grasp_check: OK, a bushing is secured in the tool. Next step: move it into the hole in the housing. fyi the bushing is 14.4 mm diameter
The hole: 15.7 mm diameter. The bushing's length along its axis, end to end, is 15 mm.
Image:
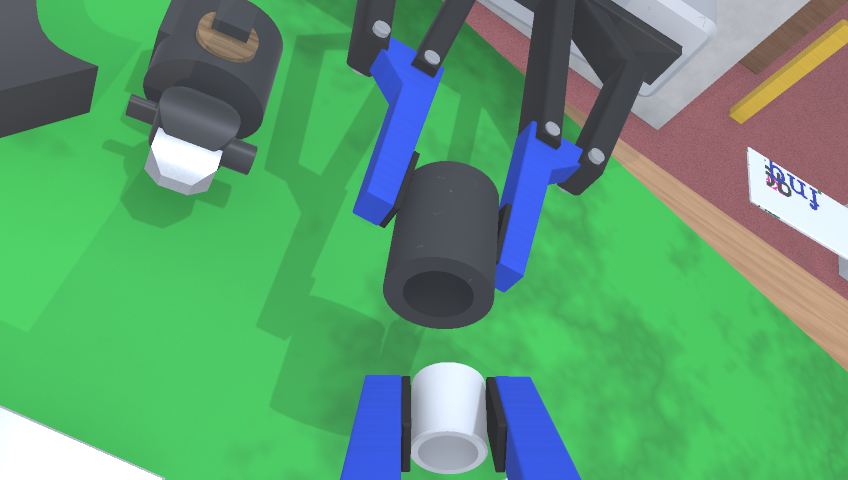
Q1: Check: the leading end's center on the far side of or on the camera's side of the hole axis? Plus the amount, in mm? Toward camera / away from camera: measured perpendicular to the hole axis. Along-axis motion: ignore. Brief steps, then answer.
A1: Leading end at [448, 386], hole at [438, 294]
Gap along the axis ≈ 23.3 mm
Pushed straight in, it lands at [457, 294]
Its miss has a component of 2.1 px towards the camera
Scale that way ≈ 2.94 px/mm
Offset = 2.1 / 2.94 = 0.7 mm
Answer: camera's side, 0.7 mm
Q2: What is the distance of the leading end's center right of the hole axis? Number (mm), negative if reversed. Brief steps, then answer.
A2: Leading end at [448, 386], hole at [438, 294]
Gap along the axis ≈ 23.3 mm
Pushed straight in, it lands at [457, 294]
Its miss has a component of 19.0 px right
Scale that way ≈ 4.59 px/mm
Offset = 19.0 / 4.59 = 4.1 mm
Answer: 4.1
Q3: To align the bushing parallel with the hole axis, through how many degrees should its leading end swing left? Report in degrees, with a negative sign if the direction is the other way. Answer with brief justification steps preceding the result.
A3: Leading end at [448, 386]
10 mm back along its center line: [448, 429]
If it were straight, that would be at [444, 431]
The difference has a component of 3.7 px right
At about 5.37 px/mm, that's 3.7 / 5.37 = 0.7 mm
Its rear end leans asin(0.7 / 10) = 4° that way, so its leading end points left
Answer: -4
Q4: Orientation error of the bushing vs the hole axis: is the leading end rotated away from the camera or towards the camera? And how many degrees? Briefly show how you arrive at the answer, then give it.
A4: If it were straight, the bushing would be seen about 57° from end-on
It's seen about 52° from end-on
Its rear end leans 57 - 52 = 5° towards the camera, so its leading end points away from the camera
Answer: away, 5°
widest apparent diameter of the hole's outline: 72 px
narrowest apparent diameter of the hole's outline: 46 px
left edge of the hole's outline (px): [402, 291]
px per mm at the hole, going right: 4.6
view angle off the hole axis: 50°
